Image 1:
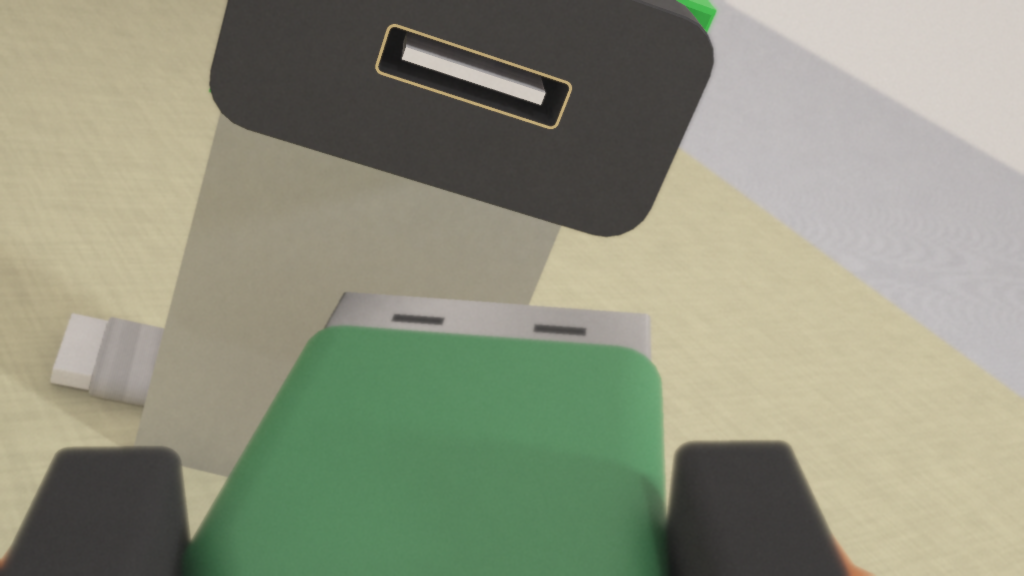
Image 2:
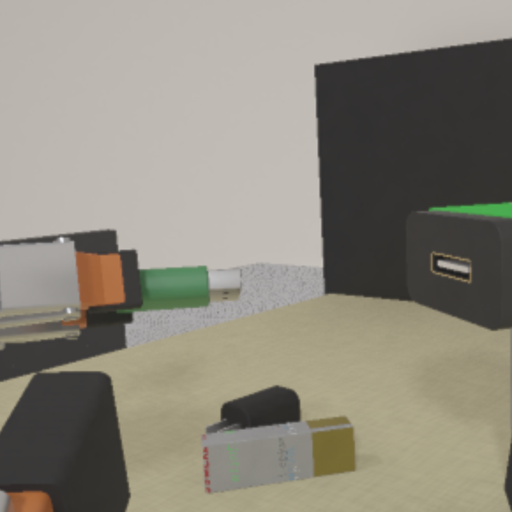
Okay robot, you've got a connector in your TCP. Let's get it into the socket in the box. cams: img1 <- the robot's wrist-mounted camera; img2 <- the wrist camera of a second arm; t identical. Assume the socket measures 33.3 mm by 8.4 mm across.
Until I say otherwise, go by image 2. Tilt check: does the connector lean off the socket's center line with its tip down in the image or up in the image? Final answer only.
down
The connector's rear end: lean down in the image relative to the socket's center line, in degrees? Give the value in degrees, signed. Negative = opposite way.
-2
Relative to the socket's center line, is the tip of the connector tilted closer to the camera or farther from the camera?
closer
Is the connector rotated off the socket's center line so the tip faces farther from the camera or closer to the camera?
closer
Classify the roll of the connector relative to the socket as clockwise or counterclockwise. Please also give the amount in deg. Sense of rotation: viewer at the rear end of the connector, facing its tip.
18° counterclockwise
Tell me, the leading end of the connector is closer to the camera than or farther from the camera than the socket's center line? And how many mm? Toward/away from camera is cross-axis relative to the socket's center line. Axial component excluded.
1.2 mm farther
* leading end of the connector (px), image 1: (494, 334)
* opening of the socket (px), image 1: (474, 77)
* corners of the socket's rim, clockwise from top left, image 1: (391, 25), (570, 85), (554, 127), (376, 70)
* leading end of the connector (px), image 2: (239, 285)
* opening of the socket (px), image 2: (450, 266)
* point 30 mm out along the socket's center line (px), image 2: (387, 272)
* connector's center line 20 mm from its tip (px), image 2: (186, 288)
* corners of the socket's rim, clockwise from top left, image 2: (432, 253), (470, 261), (470, 281), (432, 271)
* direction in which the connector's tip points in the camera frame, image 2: [0.97, -0.06, 0.22]
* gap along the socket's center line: 92.6 mm
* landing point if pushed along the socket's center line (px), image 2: (448, 264)
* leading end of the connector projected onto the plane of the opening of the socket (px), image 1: (468, 71)
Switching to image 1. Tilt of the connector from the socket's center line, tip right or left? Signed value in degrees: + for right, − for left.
+9
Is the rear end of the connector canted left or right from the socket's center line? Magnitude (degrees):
9° left
